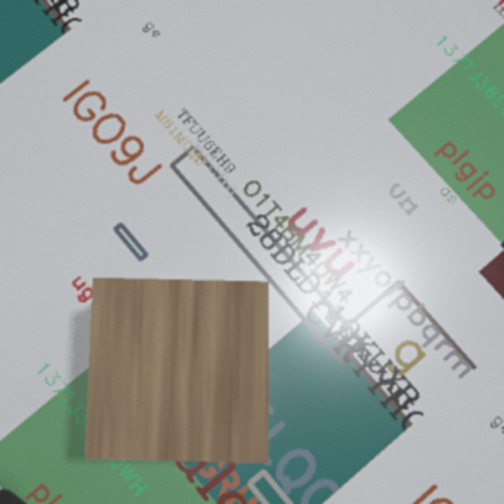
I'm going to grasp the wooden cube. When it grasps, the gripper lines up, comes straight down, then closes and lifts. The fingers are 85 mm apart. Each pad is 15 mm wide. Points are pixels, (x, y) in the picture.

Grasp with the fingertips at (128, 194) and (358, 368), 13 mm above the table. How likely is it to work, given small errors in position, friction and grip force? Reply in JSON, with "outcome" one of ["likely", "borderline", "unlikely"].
{"outcome": "unlikely"}
